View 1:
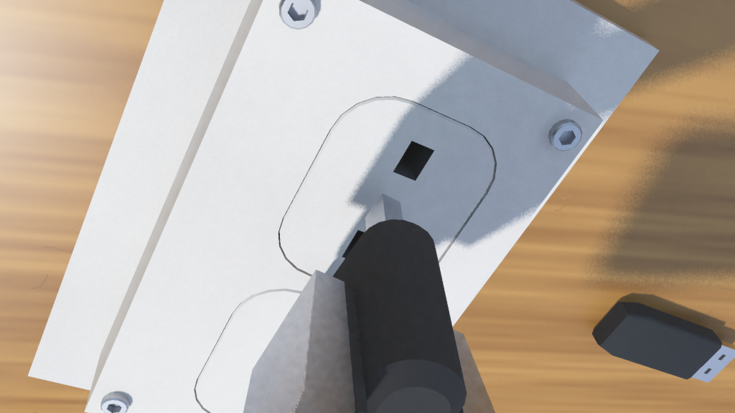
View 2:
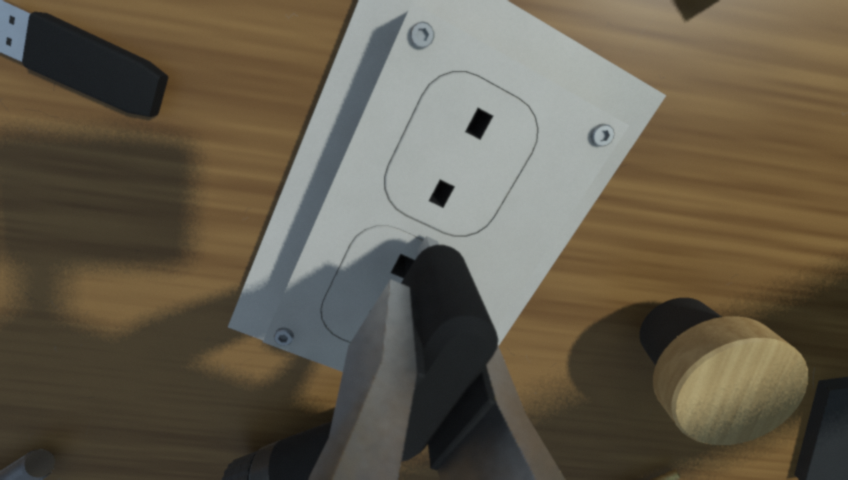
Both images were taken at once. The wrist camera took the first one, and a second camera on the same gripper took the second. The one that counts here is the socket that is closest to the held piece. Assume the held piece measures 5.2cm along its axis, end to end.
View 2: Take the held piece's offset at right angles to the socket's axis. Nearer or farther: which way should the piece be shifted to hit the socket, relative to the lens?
Farther
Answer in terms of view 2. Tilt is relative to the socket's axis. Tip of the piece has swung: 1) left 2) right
1
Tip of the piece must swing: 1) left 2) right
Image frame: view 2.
2
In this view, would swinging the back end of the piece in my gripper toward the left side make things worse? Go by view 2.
No
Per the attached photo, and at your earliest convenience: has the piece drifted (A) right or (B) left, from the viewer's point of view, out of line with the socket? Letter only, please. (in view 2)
A
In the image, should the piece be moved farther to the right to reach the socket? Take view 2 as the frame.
No
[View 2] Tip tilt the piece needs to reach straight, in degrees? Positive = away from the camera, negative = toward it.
+2°
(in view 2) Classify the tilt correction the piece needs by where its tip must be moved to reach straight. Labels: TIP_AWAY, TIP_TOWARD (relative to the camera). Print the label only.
TIP_AWAY
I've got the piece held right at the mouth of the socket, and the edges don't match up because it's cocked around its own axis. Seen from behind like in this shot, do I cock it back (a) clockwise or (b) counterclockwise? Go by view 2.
b
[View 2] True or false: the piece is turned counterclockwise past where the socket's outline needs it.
False
